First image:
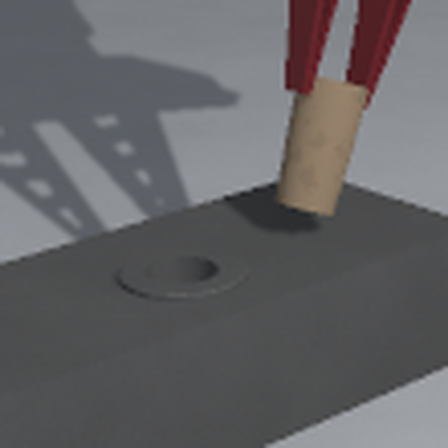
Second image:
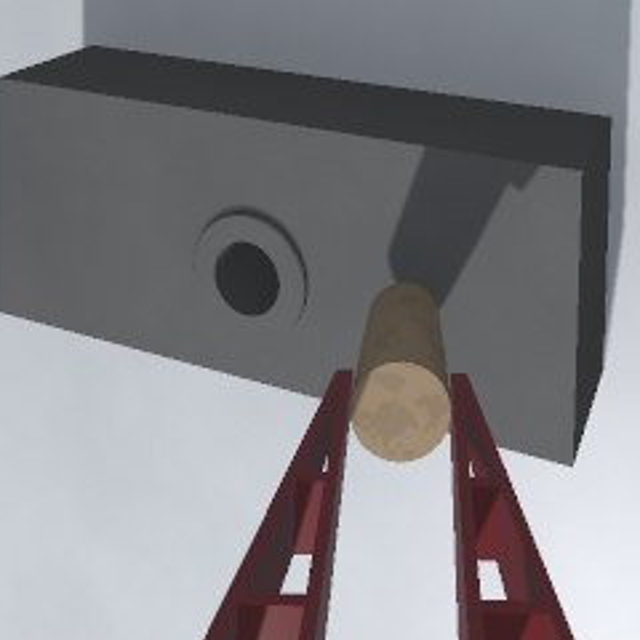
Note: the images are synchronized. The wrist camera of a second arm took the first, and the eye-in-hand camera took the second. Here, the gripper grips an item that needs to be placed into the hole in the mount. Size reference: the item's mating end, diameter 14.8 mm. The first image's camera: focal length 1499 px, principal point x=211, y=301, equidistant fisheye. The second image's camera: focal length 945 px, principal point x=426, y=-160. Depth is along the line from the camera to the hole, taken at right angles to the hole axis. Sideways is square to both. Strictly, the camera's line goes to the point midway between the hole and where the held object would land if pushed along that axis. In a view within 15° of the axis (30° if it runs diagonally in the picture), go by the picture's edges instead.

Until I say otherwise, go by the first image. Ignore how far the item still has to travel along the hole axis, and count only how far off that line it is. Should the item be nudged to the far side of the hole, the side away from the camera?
No
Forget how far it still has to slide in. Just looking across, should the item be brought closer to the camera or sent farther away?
closer
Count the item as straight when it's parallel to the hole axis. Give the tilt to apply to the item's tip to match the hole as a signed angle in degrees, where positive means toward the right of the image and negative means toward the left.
+14°
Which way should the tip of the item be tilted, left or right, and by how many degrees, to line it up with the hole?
Right, 14 degrees
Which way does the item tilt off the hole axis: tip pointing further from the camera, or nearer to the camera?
Nearer
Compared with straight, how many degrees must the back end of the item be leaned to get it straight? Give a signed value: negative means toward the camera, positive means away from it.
-15°
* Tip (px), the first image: x=304, y=207
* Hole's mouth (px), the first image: x=181, y=269
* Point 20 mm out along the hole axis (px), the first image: x=178, y=176
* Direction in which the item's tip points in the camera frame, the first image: [-0.23, 0.97, 0.13]
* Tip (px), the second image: x=403, y=317
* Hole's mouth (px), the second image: x=246, y=278
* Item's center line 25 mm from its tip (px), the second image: x=400, y=399
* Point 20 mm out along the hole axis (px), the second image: x=188, y=329
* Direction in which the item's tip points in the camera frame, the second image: [-0.01, -0.01, 1.00]
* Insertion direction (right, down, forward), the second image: [0.35, -0.03, 0.94]
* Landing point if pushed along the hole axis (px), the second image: x=412, y=306
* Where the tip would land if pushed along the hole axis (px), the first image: x=304, y=225
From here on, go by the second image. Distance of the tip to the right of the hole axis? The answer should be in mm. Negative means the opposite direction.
26
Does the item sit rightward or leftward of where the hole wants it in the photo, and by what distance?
Rightward, 26 mm
